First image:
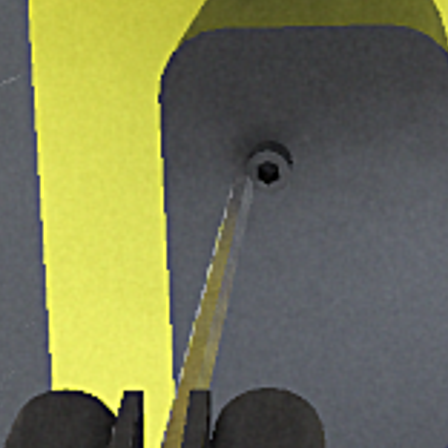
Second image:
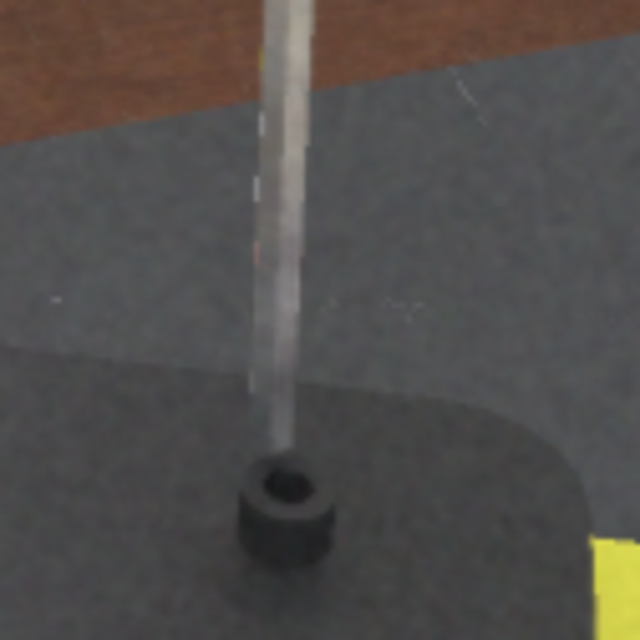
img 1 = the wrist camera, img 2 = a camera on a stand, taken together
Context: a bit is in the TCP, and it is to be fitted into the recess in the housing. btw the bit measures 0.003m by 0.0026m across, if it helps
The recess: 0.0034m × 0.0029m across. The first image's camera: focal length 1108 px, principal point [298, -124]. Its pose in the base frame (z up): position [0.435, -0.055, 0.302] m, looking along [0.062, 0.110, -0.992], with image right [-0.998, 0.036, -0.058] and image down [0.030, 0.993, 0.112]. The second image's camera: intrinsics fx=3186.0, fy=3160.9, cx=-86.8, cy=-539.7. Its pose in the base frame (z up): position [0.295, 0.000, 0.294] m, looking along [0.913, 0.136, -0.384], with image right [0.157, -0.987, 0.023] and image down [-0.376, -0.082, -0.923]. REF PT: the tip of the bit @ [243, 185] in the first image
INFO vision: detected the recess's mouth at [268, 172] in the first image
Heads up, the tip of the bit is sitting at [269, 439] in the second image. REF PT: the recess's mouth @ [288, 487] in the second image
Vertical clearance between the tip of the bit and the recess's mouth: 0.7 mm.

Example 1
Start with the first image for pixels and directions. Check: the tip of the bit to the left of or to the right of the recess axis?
left

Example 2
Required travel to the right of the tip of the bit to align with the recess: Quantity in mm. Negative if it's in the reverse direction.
2.7

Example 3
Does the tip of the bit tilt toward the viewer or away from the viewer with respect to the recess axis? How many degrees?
toward, 2°

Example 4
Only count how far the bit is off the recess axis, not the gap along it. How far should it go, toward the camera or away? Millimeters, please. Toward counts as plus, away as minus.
+2.2 mm
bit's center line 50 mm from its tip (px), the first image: [180, 435]
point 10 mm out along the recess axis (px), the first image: [260, 204]
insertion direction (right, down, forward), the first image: [0.06, -0.11, 0.99]
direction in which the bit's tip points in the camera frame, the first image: [0.06, -0.14, 0.99]
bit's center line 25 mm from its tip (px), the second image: [284, 90]
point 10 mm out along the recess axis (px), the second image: [300, 350]
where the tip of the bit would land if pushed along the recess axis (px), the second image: [269, 449]
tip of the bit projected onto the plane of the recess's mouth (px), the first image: [244, 182]
